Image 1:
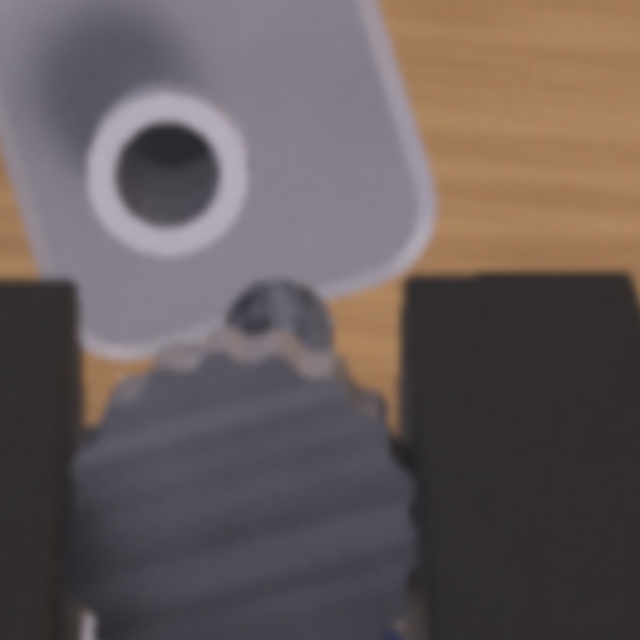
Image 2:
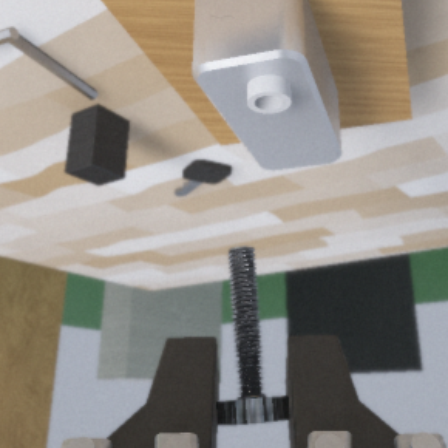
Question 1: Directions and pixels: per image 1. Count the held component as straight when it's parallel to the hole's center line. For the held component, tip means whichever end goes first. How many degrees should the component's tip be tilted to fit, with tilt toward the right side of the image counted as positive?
-4°
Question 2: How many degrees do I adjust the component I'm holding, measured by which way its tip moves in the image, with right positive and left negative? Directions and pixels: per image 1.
-4°
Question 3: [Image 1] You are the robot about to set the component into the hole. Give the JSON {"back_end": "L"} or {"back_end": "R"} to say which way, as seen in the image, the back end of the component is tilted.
{"back_end": "L"}
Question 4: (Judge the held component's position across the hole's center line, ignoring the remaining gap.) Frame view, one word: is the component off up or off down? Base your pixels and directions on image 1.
down
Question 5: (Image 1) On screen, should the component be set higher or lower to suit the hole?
higher
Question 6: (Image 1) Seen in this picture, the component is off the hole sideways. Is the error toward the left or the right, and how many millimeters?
Toward the right, 7 mm
